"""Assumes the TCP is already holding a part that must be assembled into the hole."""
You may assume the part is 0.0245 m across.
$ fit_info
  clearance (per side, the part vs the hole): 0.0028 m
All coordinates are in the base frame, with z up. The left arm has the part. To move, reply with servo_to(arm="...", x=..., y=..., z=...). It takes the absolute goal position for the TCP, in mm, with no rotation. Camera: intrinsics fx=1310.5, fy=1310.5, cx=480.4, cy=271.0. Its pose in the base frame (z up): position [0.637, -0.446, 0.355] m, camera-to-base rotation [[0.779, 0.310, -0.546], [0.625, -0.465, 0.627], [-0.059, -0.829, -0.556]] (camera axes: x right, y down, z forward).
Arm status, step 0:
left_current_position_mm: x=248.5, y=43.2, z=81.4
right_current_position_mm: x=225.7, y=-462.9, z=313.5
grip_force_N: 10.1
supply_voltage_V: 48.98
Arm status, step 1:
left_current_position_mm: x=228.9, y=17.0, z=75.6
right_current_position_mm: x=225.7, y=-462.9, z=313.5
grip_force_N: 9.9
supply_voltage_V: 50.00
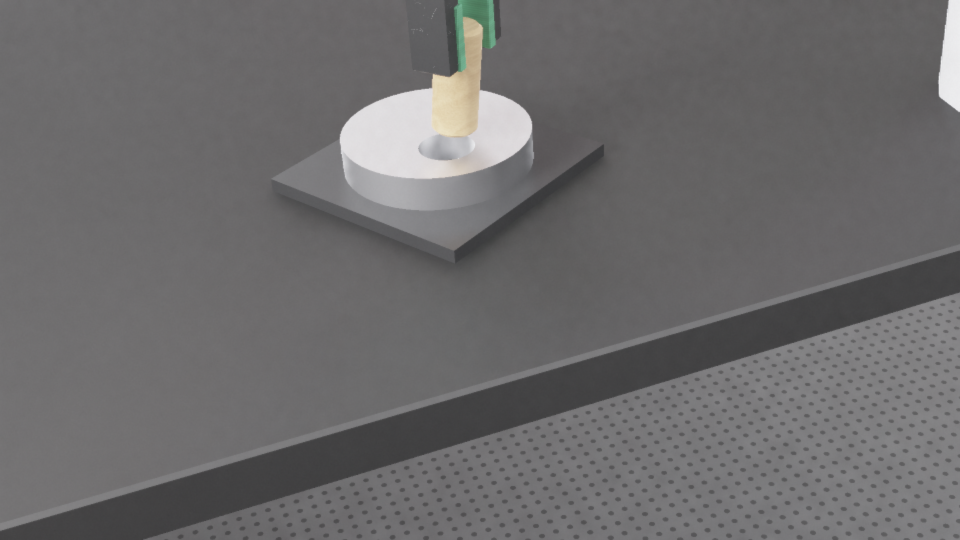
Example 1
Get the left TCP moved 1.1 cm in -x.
servo_to(arm="left", x=217.9, y=17.0, z=75.6)
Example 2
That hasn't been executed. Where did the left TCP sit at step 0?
x=248.5, y=43.2, z=81.4
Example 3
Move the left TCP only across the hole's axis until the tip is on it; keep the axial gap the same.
servo_to(arm="left", x=228.7, y=9.8, z=75.6)
